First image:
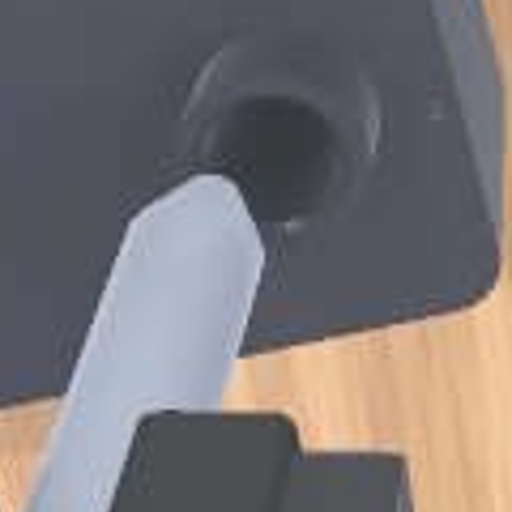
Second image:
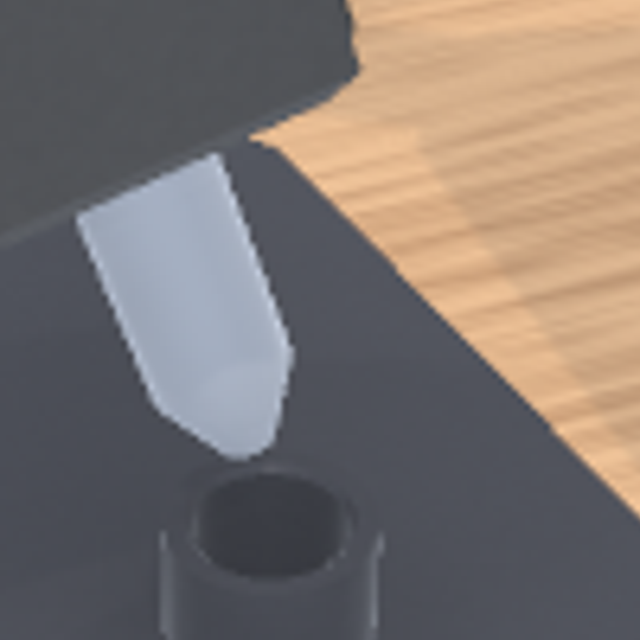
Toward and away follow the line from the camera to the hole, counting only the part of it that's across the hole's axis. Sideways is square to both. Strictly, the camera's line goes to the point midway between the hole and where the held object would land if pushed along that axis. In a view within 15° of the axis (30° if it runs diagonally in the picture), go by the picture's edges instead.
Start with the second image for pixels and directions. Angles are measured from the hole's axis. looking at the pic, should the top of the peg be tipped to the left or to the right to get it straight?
right
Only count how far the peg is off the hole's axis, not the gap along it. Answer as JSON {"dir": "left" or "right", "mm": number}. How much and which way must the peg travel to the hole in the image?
{"dir": "right", "mm": 1.3}
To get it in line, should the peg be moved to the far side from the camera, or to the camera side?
To the camera side, 2.9 mm.
